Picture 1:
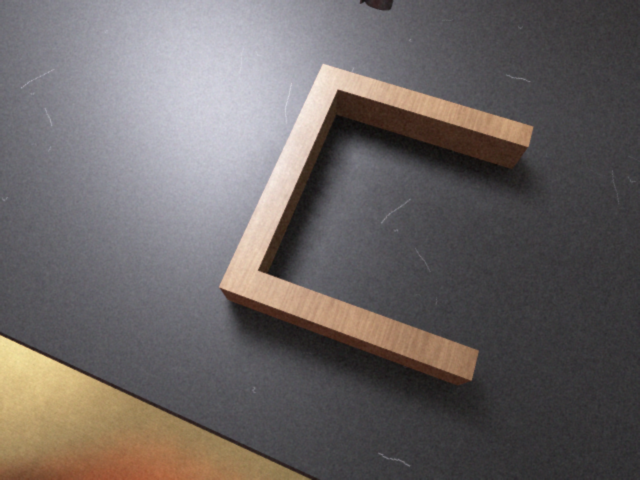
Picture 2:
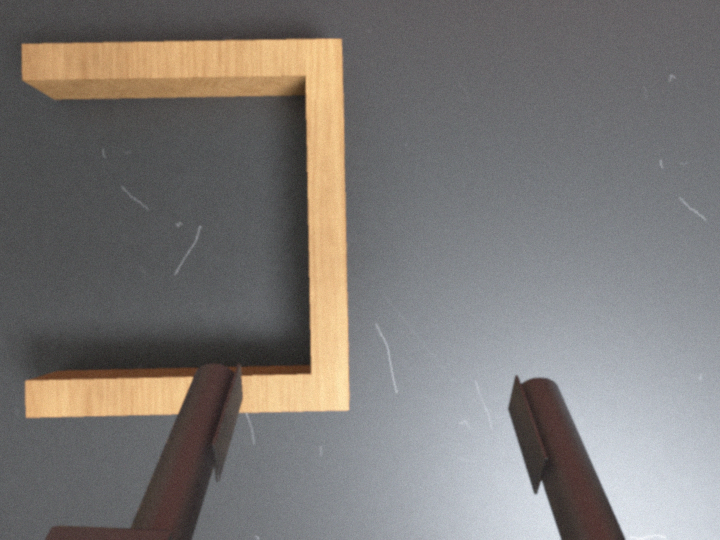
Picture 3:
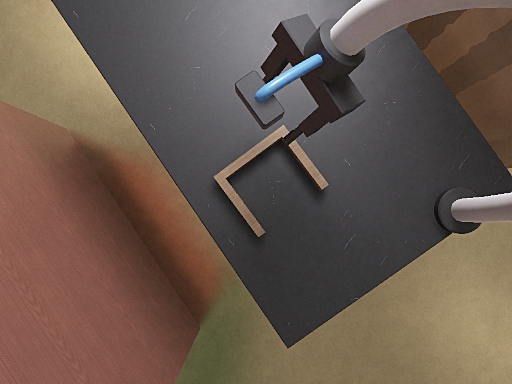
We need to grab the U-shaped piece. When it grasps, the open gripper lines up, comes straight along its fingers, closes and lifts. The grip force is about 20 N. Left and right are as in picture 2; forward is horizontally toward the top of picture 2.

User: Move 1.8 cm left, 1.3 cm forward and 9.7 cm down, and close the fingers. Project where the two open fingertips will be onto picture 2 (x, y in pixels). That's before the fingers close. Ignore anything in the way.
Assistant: [244, 316] and [414, 323]

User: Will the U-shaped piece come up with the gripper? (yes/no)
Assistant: yes
